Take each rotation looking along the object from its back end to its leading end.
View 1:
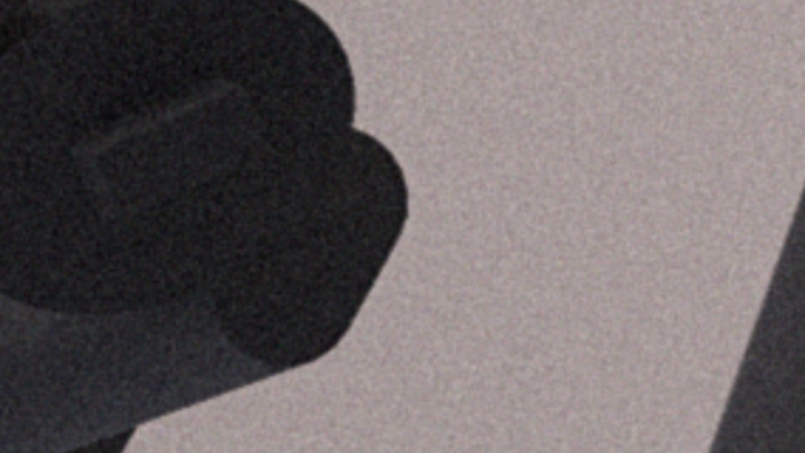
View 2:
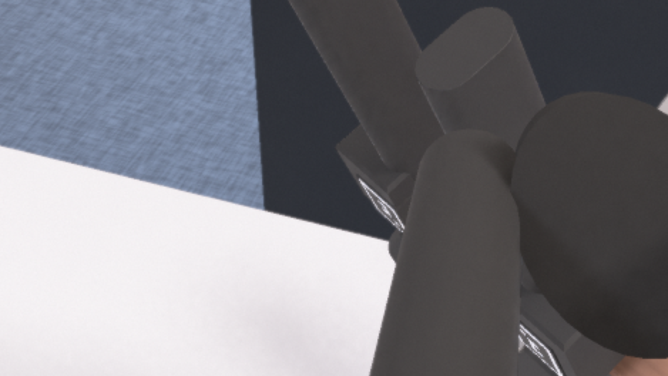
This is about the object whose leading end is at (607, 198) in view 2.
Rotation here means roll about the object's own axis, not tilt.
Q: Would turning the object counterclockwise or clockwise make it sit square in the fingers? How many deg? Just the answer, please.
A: 32 degrees clockwise
